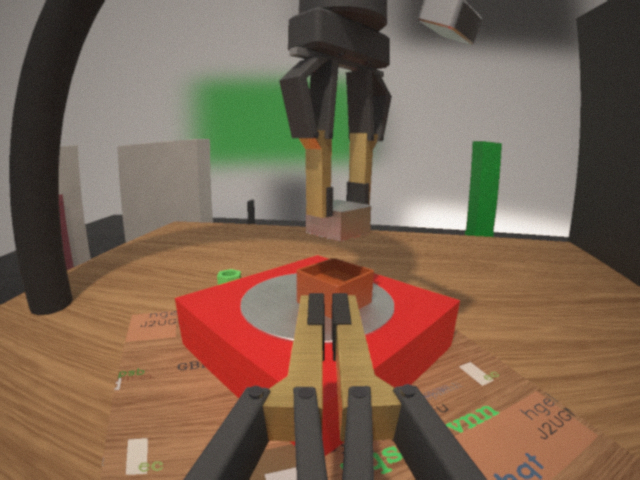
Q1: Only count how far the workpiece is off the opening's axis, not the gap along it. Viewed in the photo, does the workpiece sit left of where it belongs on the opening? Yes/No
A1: No
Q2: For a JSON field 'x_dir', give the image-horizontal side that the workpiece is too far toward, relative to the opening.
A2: right
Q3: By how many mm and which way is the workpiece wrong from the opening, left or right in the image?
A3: 1.8 mm right
